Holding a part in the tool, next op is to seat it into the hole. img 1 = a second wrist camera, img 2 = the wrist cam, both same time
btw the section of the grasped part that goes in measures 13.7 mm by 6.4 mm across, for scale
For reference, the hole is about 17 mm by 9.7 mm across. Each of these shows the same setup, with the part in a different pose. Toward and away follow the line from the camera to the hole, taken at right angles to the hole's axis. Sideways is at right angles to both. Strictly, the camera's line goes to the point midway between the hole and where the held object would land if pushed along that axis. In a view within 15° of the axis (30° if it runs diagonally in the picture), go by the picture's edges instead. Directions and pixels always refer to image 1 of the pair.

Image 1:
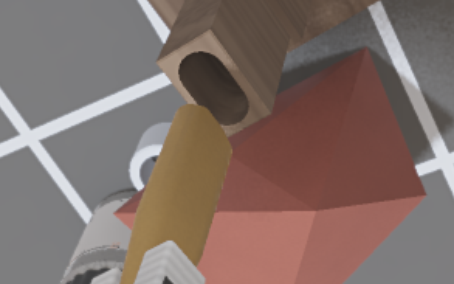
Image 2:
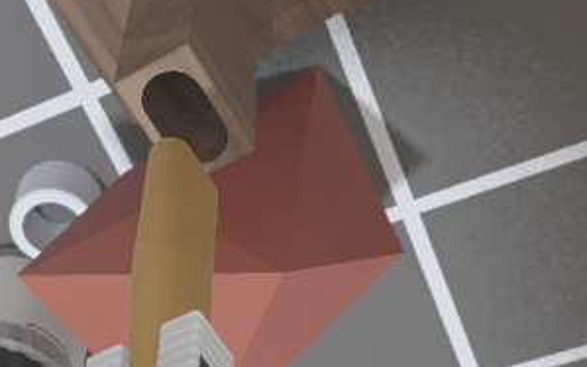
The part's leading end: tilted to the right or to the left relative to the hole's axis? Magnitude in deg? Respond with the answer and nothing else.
0 degrees

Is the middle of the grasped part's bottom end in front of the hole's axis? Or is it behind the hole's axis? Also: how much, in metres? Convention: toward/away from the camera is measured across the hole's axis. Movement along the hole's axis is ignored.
Behind, 0.0008 m

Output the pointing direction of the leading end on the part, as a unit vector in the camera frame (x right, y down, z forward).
[0.10, -0.64, 0.76]

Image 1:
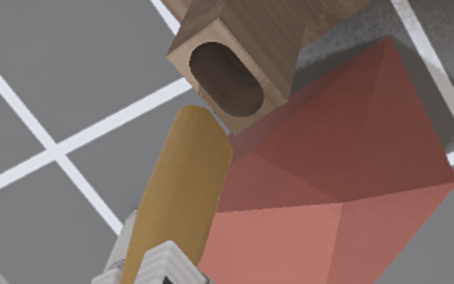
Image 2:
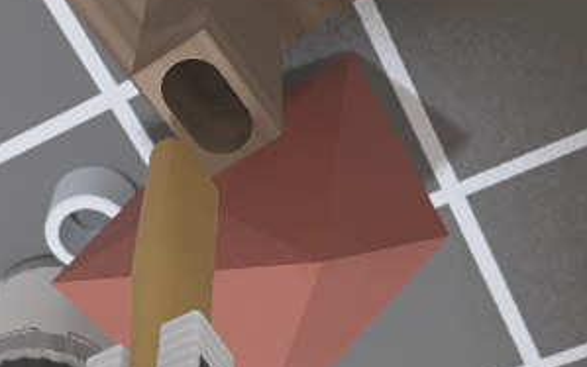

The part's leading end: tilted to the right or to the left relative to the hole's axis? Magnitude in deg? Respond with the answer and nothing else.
0 degrees

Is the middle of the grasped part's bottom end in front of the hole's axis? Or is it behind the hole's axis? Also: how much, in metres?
Behind, 0.0060 m

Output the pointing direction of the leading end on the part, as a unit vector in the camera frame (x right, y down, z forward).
[0.10, -0.64, 0.76]
